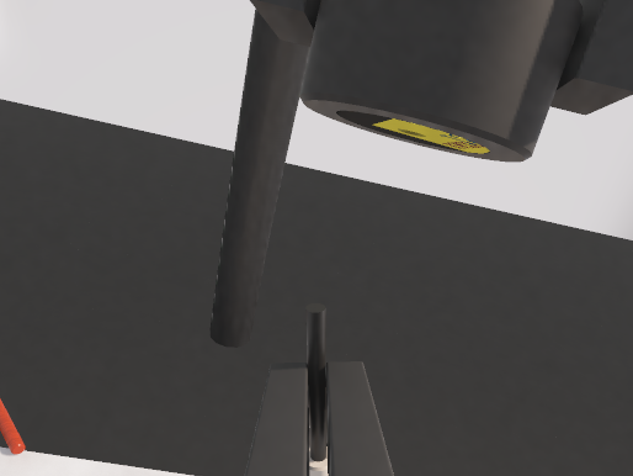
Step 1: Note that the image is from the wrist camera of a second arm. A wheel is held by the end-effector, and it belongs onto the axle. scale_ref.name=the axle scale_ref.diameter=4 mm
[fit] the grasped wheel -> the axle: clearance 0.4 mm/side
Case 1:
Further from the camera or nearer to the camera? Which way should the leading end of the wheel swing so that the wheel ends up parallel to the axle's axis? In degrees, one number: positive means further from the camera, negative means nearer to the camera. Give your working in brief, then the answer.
If it were straight, the wheel would be seen about 79° from end-on
It's seen about 96° from end-on
Its rear end leans 96 - 79 = 17° further from the camera, so its leading end points nearer to the camera
Final answer: +17
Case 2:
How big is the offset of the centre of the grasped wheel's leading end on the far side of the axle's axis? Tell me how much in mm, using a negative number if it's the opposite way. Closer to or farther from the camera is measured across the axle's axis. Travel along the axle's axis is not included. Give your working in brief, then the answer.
Leading end at (412, 133), axle at (315, 307)
Gap along the axis ≈ 33.8 mm
Pushed straight on, it lands at (397, 316)
Its miss has a component of 6.8 px nearer to the camera
Scale that way ≈ 2.41 px/mm
Offset = 6.8 / 2.41 = 2.8 mm
Final answer: -2.8
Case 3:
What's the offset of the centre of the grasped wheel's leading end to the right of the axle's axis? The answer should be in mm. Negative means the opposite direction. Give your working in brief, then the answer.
Leading end at (412, 133), axle at (315, 307)
Gap along the axis ≈ 33.8 mm
Pushed straight on, it lands at (397, 316)
Its miss has a component of 82.0 px to the right
Scale that way ≈ 4.99 px/mm
Offset = 82.0 / 4.99 = 16.4 mm
Final answer: +16.4
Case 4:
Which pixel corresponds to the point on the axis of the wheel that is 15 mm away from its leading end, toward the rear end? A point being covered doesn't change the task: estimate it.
(442, 29)
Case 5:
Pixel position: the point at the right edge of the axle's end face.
(325, 308)
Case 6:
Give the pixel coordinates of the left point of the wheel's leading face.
(299, 103)
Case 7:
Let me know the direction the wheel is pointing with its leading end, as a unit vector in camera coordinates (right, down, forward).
[-0.24, 0.91, 0.33]
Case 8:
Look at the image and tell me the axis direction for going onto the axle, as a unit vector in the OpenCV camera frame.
[0.03, 0.82, 0.57]
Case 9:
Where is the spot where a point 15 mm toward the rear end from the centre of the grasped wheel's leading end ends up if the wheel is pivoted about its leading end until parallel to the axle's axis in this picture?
(420, 23)
